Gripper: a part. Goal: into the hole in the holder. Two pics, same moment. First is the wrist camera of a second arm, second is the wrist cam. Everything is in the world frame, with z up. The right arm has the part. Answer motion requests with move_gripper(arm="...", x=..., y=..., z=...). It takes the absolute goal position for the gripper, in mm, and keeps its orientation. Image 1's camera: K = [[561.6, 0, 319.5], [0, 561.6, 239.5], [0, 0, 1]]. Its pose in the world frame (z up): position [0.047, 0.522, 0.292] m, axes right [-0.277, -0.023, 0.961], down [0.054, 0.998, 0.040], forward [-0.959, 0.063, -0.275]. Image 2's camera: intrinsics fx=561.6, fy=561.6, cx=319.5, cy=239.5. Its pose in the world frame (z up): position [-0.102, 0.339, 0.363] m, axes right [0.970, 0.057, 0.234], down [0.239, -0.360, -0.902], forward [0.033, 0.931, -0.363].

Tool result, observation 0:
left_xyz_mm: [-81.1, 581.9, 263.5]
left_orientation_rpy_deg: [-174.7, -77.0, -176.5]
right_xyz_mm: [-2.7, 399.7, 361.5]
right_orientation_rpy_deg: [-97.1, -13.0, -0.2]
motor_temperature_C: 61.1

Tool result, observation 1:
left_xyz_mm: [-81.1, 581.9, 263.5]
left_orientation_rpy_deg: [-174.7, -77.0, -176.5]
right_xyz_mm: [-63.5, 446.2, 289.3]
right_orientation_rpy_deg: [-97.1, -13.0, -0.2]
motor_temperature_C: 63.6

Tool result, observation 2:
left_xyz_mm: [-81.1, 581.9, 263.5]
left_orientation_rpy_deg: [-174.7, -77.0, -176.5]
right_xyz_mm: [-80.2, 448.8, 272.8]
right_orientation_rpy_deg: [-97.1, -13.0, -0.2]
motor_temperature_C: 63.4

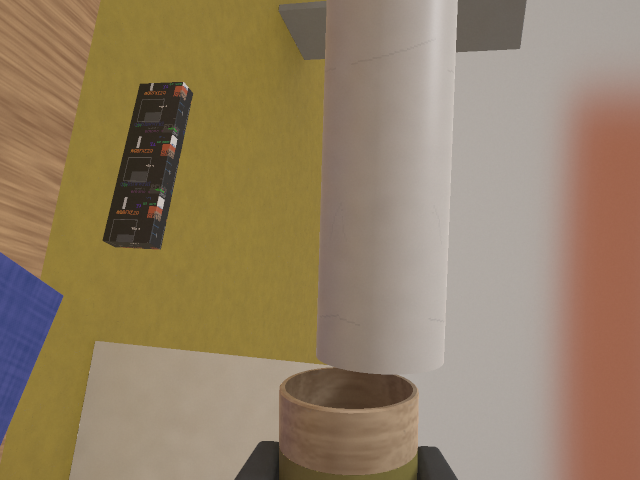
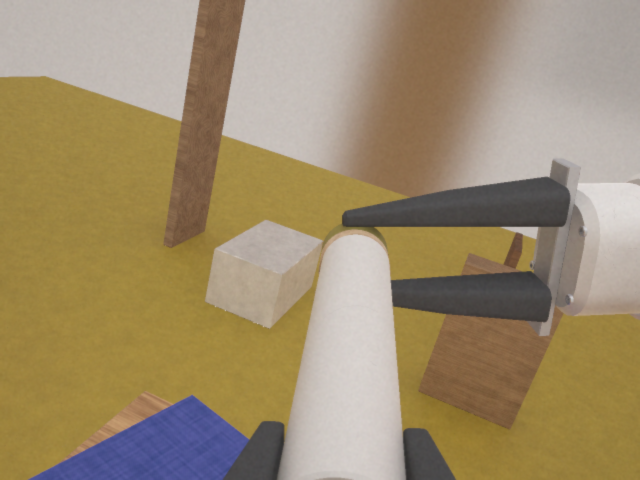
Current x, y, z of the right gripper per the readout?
[-80.2, 448.8, 272.8]
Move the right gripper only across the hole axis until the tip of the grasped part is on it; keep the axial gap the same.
move_gripper(arm="right", x=-78.9, y=448.9, z=266.2)
